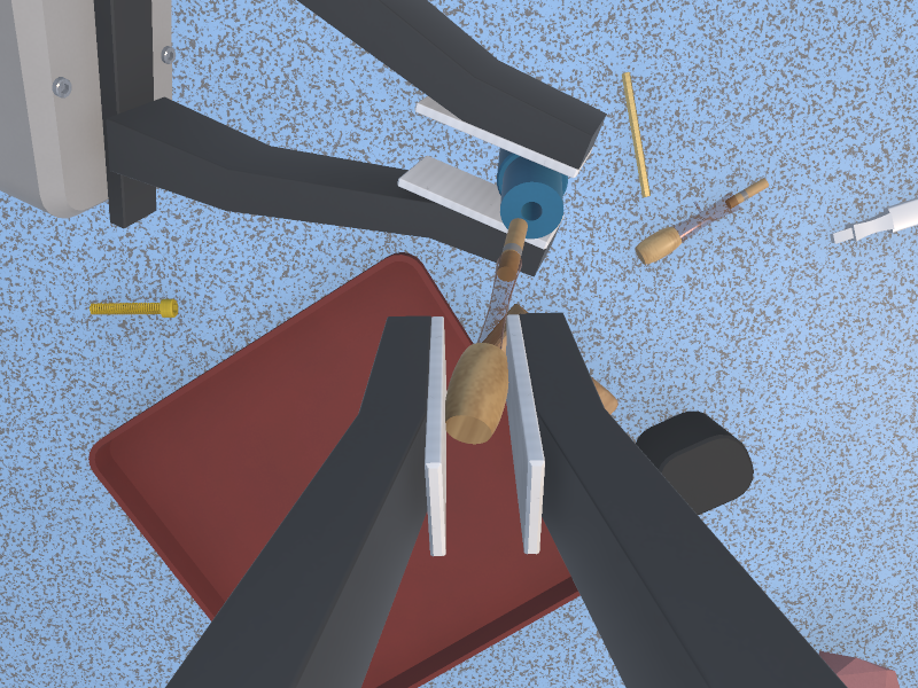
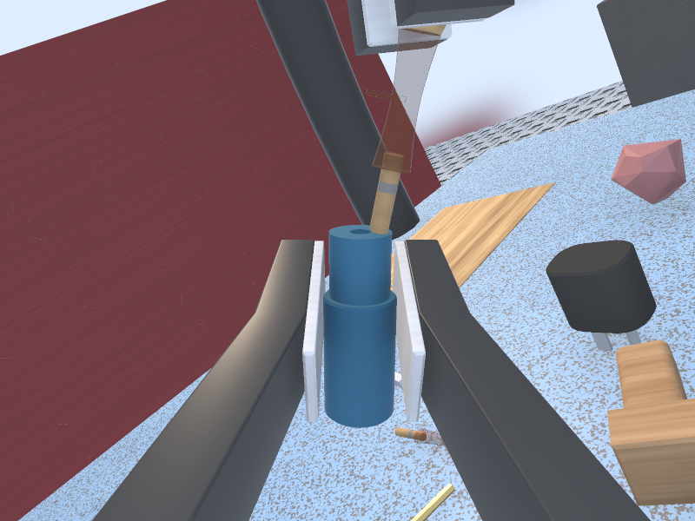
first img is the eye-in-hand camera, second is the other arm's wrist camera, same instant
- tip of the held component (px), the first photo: (518, 225)
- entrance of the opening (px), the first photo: (531, 211)
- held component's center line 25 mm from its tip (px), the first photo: (500, 300)
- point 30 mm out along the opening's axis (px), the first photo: (530, 286)
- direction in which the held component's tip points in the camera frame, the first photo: [0.21, -0.72, 0.66]
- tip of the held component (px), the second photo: (378, 231)
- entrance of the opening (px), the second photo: (360, 231)
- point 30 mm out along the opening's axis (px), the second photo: (361, 90)
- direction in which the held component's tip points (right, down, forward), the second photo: [-0.17, 0.92, 0.35]
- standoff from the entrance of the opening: 0.05 cm
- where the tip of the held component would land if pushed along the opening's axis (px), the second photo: (378, 233)
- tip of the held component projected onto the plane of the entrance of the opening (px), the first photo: (518, 224)
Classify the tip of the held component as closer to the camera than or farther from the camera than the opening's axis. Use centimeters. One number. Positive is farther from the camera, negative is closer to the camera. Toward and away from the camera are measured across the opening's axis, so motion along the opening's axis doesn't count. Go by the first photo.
0.33
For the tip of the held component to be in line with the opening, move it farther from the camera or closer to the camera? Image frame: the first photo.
closer
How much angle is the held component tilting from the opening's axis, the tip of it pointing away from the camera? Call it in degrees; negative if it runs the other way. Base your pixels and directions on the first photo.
-8
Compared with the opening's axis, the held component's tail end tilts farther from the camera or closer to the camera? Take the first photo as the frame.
farther
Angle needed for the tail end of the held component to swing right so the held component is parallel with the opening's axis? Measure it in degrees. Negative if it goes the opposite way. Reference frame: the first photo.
7
